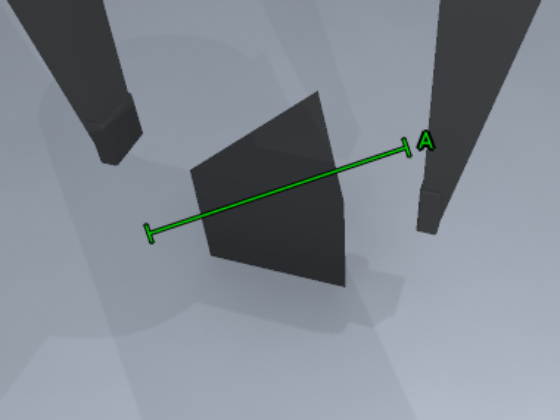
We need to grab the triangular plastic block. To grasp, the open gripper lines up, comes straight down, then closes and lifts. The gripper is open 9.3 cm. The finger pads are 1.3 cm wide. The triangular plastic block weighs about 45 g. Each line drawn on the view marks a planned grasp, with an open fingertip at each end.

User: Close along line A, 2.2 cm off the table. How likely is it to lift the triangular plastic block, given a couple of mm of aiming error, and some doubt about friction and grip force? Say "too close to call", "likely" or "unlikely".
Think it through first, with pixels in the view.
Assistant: Open fingertips: (149, 233) and (406, 147)
Way in: clear.
The fingers overlap it by 1.9 cm from their tips.
Width at the pads: 4.7 cm
Once gripped, the pads press on it about 10° from head-on.
Weight: about 45 g
Center of mass: (289, 196), 0.8 cm horizontally from the middle of where it's gripped
The pads can hold that.
Answer: likely
